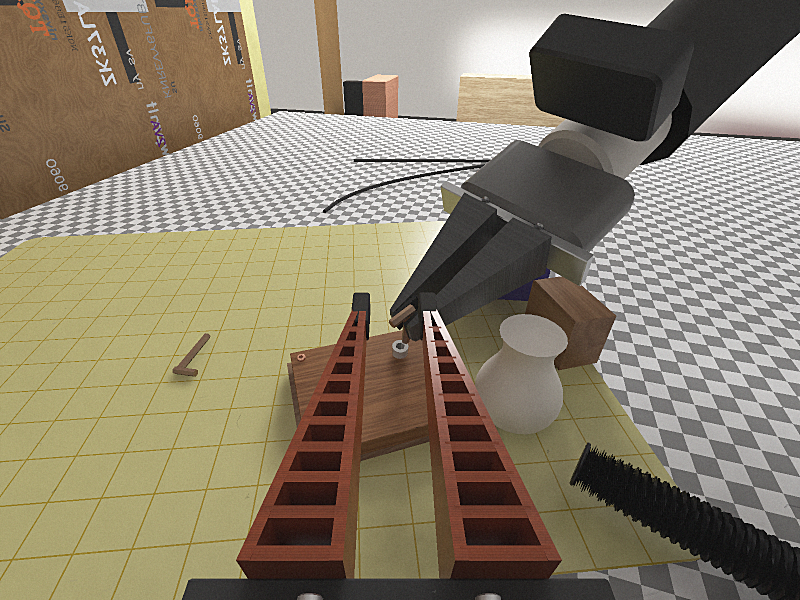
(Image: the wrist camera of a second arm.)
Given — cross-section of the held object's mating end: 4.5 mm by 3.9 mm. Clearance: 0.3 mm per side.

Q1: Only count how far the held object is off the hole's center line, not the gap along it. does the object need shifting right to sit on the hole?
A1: no

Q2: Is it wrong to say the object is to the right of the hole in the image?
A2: No

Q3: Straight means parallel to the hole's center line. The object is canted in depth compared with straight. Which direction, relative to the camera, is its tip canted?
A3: Away from the camera

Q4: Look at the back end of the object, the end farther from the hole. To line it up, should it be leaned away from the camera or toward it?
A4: Away

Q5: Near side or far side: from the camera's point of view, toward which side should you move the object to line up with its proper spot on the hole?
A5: Near side

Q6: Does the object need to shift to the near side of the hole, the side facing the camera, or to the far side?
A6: near

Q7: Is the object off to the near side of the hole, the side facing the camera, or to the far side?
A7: far
